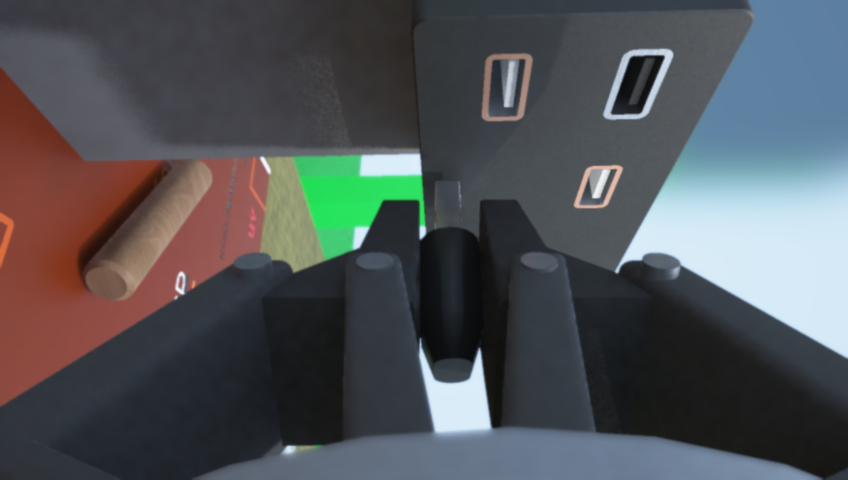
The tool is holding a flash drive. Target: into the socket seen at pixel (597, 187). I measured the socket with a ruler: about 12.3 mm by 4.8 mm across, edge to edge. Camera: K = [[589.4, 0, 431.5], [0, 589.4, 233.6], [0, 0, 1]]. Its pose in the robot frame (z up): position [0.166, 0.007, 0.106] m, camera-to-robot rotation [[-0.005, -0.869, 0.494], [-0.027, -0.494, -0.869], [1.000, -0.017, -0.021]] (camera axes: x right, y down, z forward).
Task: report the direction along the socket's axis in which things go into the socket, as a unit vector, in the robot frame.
[1.00, 0.00, 0.00]

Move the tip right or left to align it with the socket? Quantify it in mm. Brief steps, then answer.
Tip at (446, 199), socket at (597, 187)
Gap along the axis ≈ 1.8 mm
Pushed straight in, it lands at (446, 191)
Its miss has a component of 150.4 px left
Scale that way ≈ 5.31 px/mm
Offset = 150.4 / 5.31 = 28.3 mm
Final answer: 28.3 mm right

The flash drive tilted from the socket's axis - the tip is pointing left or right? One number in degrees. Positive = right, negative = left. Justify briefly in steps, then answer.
Tip at (446, 199)
30 mm back along its center line: (451, 348)
If it were straight, that would be at (449, 352)
The difference has a component of 3.7 px right
At about 6.06 px/mm, that's 3.7 / 6.06 = 0.6 mm
Its back end leans asin(0.6 / 30) = 1° that way, so its tip points left
Final answer: -1

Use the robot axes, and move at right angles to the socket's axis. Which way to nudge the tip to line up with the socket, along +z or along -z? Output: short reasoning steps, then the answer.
Move right ≈ 28.3 mm, along [0.00, 0.16, 0.99]
Move to the far side ≈ 4.2 mm, along [0.00, -0.99, 0.16]
z: 28.3 × 0.99 + 4.2 × 0.16 = 28.7 mm
Final answer: +z

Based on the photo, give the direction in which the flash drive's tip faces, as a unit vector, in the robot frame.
[1.00, -0.06, -0.01]

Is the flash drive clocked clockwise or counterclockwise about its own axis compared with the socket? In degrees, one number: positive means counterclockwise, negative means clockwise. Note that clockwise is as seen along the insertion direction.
-2

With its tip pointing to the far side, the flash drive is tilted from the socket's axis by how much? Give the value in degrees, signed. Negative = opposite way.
3
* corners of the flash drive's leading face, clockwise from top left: (434, 180), (459, 179), (457, 217), (434, 217)
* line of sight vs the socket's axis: 57°
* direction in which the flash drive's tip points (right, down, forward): [-0.01, -0.84, 0.54]
